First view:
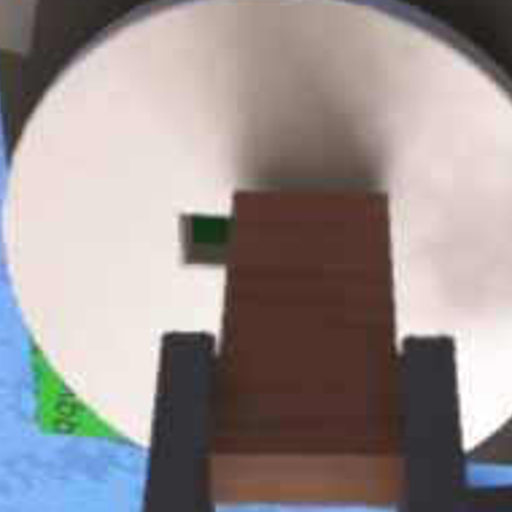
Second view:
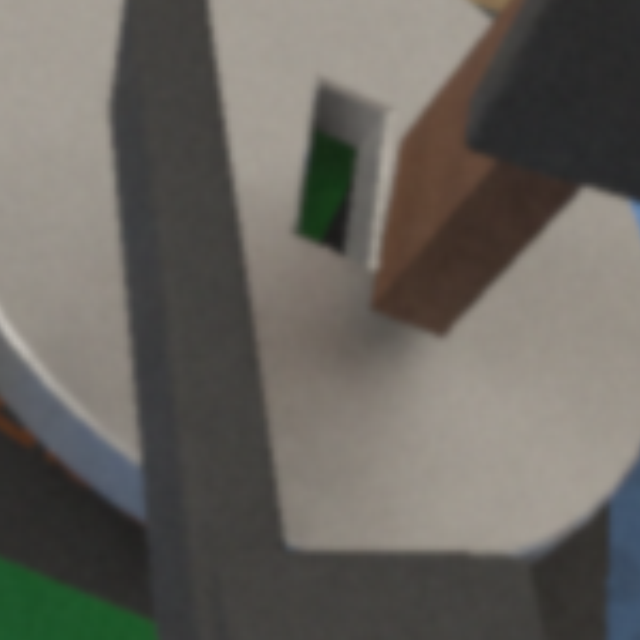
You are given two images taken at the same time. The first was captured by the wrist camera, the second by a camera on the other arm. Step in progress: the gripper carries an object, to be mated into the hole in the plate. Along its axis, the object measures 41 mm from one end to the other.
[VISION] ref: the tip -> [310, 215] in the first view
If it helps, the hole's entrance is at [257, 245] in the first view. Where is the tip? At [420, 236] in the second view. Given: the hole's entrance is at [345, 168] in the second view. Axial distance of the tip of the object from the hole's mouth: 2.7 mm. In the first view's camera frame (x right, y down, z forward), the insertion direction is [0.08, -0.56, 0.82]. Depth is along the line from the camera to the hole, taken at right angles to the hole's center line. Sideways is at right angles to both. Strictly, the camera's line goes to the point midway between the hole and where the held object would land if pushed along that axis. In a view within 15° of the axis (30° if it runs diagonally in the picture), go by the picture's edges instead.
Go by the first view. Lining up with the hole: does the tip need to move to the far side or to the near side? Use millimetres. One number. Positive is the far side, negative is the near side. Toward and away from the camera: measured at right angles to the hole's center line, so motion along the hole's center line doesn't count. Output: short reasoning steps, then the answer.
The first view: tip at [310, 215], hole at [257, 245]
The second view: tip at [420, 236], hole at [345, 168]
Let g be the gap along the axis, d the offset away from the first view's camera, and s the offset to the right in the first view
s ≈ 4.7 mm
In the first view it looks -4.7 mm out along the axis: 0.52 g + 0.85 d - 0.02 s = -4.7
In the second view it looks -0.3 mm out along the axis: 0.74 g - 0.11 d - 0.66 s = -0.3
Solving: g = 2.7 mm, d = -7.1 mm
Final answer: 7.1
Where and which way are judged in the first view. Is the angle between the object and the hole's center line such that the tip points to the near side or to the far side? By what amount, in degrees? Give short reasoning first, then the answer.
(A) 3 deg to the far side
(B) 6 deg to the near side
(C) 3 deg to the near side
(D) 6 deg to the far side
If it were straight, the object would be seen about 30° from end-on
It's seen about 33° from end-on
Its tail end leans 33 - 30 = 3° to the far side, so its tip points to the near side
Final answer: C
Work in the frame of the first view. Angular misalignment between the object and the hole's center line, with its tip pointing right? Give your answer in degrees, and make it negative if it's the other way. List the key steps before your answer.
Tip at [310, 215]
30 mm back along its center line: [308, 396]
If it were straight, that would be at [272, 375]
The difference has a component of 40.2 px right
At about 11.02 px/mm, that's 40.2 / 11.02 = 3.6 mm
Its tail end leans asin(3.6 / 30) = 7° that way, so its tip points left
Final answer: -7
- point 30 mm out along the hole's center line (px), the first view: [212, 404]
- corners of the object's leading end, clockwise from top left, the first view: [232, 190], [388, 193], [386, 239], [233, 237]
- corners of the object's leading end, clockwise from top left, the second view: [399, 140], [468, 167], [442, 338], [369, 309]
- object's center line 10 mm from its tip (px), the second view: [478, 168]
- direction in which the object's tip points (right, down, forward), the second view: [-0.26, 0.58, 0.77]
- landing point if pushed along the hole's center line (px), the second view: [403, 255]
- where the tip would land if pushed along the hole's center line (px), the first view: [313, 203]
